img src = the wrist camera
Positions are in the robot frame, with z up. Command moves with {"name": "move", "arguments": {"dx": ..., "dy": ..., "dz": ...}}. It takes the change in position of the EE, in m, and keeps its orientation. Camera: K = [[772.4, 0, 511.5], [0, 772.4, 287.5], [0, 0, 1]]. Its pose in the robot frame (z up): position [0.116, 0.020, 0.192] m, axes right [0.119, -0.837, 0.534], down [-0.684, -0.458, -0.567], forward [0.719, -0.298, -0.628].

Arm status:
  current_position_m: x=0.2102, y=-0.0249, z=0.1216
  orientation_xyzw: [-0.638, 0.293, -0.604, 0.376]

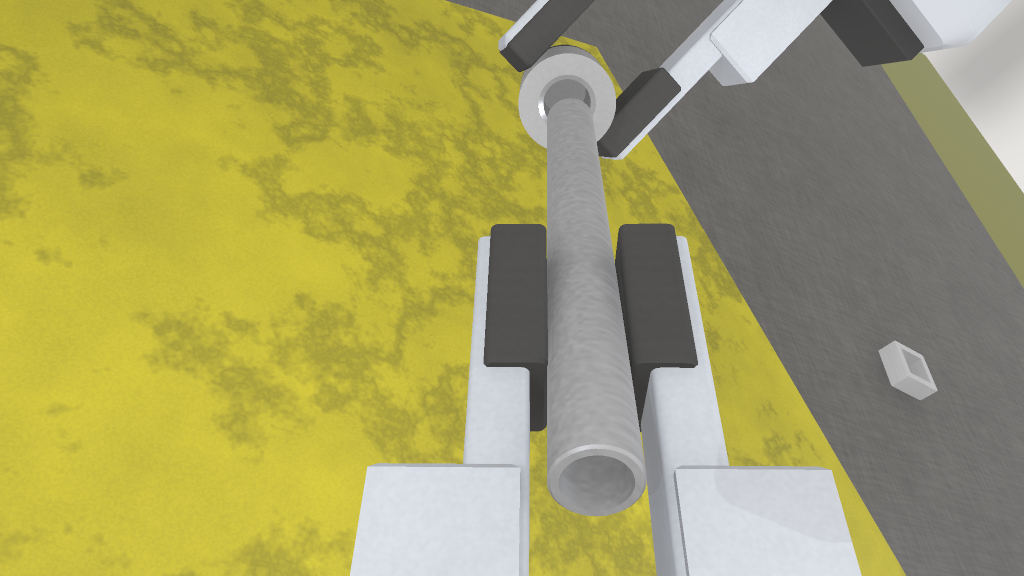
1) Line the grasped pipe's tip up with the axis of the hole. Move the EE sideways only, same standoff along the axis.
{"name": "move", "arguments": {"dx": 0.0006, "dy": 0.0010, "dz": 0.0011}}
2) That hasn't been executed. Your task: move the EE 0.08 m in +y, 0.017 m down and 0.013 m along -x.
{"name": "move", "arguments": {"dx": -0.0130, "dy": 0.0800, "dz": -0.0170}}
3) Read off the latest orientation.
[-0.638, 0.293, -0.604, 0.376]
